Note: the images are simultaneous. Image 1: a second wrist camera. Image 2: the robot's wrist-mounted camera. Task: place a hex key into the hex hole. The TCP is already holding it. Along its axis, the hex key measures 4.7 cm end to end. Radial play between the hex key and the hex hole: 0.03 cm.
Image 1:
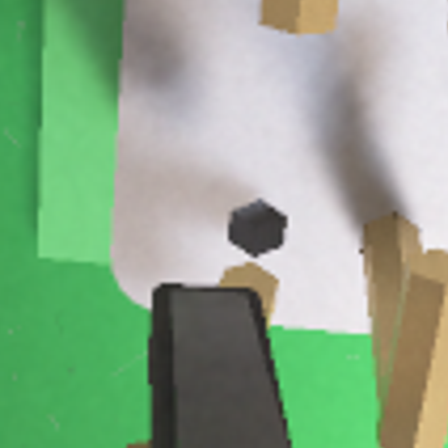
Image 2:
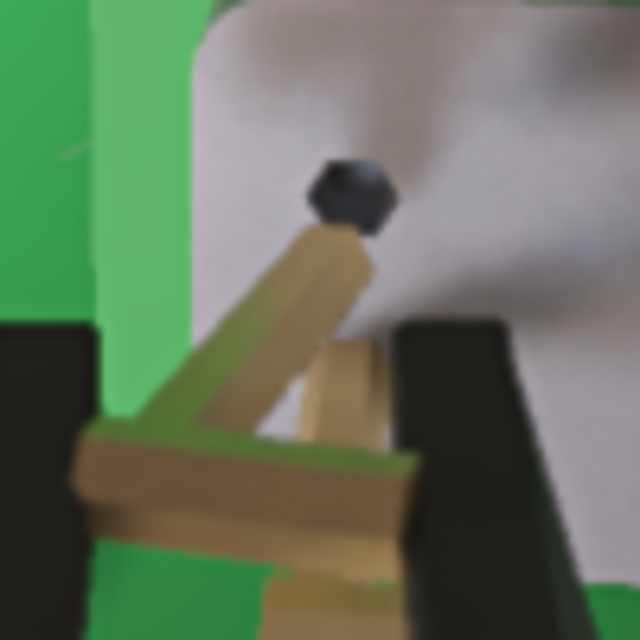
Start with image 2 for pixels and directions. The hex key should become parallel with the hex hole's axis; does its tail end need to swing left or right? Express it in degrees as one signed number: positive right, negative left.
11.1
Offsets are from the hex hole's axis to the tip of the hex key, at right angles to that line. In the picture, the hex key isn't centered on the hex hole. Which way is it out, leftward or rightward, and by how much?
Leftward, 0.8 mm
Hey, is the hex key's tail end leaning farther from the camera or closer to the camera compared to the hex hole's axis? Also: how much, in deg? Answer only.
7.8° closer
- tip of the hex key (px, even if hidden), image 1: (250, 284)
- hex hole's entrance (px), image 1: (257, 228)
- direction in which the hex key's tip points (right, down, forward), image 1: [0.24, -0.63, 0.74]
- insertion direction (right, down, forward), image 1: [0.08, -0.51, 0.86]
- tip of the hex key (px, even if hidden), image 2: (332, 264)
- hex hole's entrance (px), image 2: (352, 198)
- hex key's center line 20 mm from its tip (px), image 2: (259, 351)
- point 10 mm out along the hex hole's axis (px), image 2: (344, 255)
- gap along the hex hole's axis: 12.3 mm
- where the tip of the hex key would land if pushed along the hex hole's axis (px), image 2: (343, 193)
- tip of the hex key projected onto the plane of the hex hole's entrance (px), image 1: (253, 234)
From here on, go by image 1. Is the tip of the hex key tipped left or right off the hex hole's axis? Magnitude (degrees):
Hard to tell from this view: probably between 15.0° left and 23.0° right. I'd look again from closer, or from another side.
